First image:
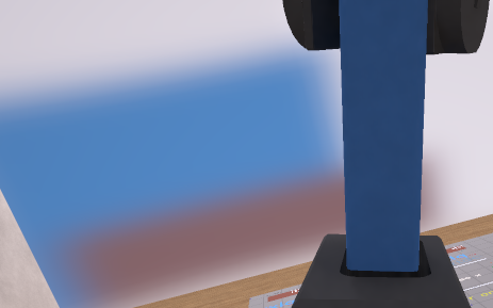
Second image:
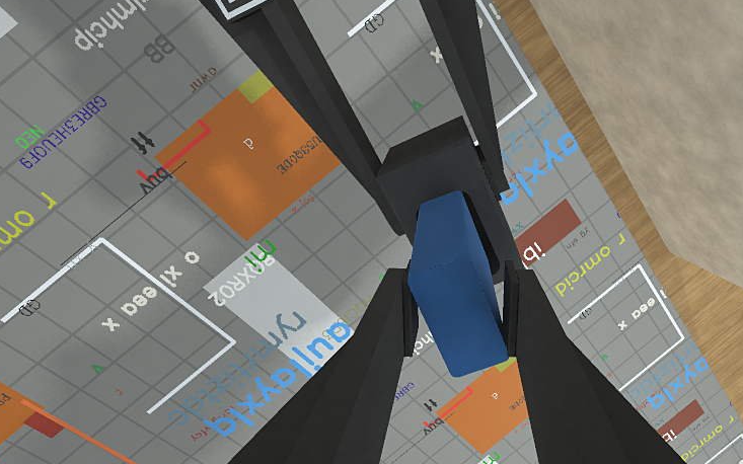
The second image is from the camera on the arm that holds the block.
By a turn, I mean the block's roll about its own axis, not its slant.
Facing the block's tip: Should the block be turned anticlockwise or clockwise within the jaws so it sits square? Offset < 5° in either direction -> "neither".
anticlockwise
